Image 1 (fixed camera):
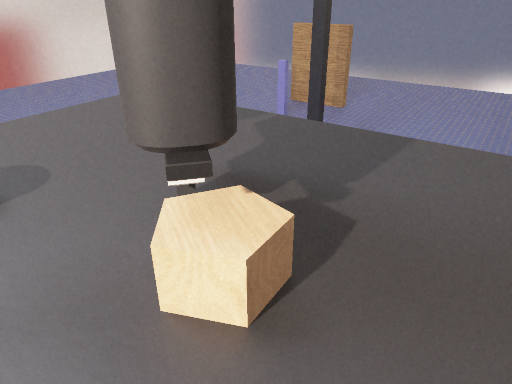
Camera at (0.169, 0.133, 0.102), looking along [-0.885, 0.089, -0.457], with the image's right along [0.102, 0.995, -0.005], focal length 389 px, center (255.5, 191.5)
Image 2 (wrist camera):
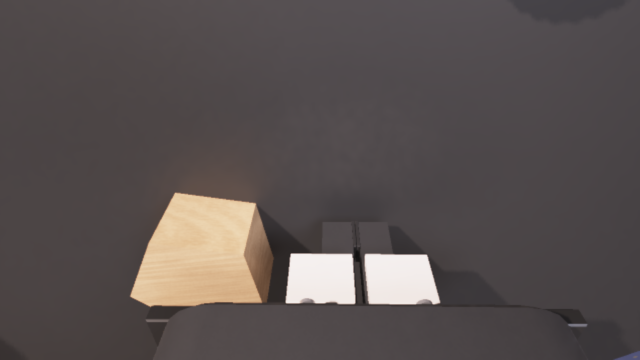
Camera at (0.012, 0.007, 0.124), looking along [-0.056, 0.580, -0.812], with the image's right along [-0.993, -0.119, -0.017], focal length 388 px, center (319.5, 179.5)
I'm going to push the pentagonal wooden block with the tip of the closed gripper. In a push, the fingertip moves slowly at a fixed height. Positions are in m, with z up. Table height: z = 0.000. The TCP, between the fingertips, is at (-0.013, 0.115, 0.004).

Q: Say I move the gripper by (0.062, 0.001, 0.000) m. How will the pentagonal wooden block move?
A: It slides, and turns counterclockwise by about 50° (seen from above).
